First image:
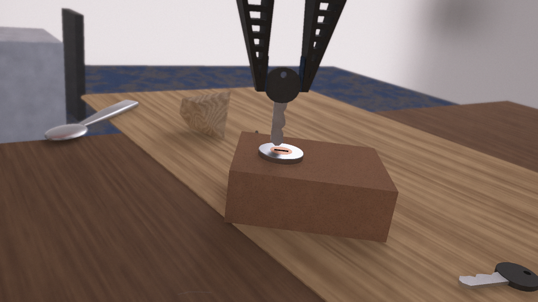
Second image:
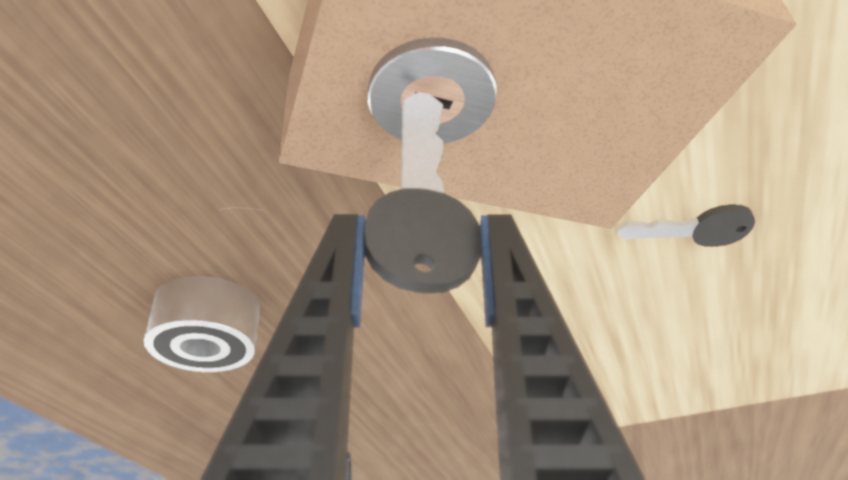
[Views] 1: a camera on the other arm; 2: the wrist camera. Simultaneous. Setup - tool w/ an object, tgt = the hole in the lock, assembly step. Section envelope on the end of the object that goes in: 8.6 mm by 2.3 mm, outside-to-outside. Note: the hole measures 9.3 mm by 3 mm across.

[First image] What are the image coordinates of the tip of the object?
[276, 145]

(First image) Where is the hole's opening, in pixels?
[281, 150]

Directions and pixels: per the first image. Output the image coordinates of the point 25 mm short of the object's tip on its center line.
[280, 108]

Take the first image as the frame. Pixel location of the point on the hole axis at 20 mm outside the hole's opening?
[285, 121]

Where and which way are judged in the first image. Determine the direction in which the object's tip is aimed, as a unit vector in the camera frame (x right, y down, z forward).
[-0.08, 0.93, 0.35]

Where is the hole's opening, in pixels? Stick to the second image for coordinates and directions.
[432, 100]

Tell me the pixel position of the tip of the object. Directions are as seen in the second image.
[422, 97]

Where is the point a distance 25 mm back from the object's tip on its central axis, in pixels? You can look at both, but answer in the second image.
[422, 180]

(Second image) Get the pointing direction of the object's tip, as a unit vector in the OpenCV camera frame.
[0.00, -0.79, 0.61]

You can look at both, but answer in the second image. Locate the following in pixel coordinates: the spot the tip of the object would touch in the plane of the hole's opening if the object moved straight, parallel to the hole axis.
[422, 89]

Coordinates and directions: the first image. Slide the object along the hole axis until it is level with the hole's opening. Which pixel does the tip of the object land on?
[276, 148]

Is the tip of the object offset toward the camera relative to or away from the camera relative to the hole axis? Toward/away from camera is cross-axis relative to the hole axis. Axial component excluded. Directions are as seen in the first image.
away

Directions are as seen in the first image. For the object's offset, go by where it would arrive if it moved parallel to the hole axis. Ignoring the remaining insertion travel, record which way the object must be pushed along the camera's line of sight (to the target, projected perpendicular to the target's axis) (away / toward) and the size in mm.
Toward, 2.3 mm

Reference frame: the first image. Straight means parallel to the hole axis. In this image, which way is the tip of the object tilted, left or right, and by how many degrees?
Right, 2 degrees

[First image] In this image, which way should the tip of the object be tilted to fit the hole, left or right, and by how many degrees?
Left, 2 degrees

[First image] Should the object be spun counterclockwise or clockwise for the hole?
Clockwise

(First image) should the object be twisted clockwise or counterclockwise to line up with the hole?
clockwise

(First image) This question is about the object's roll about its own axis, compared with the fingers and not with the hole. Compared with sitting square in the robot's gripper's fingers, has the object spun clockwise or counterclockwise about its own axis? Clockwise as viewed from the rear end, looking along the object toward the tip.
clockwise

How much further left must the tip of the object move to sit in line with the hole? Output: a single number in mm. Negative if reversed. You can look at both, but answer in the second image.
-2.2

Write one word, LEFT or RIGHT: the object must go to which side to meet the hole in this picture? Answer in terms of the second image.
RIGHT

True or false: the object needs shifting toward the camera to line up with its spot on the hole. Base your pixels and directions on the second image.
False

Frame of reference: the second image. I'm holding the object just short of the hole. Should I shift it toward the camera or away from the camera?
I should shift it away from the camera.
